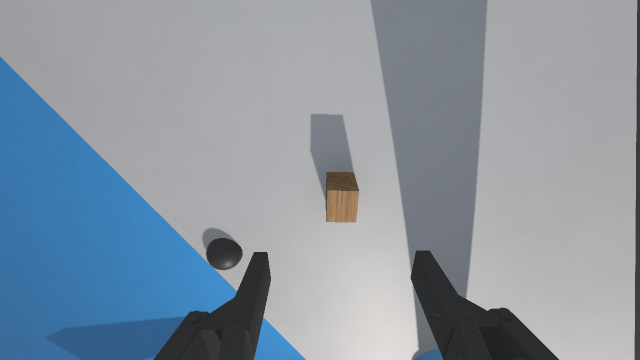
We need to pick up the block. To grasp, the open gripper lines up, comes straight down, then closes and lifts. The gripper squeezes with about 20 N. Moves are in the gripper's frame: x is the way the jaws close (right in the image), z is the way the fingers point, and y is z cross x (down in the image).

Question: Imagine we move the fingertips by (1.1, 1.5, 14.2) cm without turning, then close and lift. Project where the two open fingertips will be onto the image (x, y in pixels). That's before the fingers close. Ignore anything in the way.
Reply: (304, 173) and (376, 172)

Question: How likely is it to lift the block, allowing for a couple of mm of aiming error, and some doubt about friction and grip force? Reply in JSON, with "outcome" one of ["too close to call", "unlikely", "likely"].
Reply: {"outcome": "too close to call"}
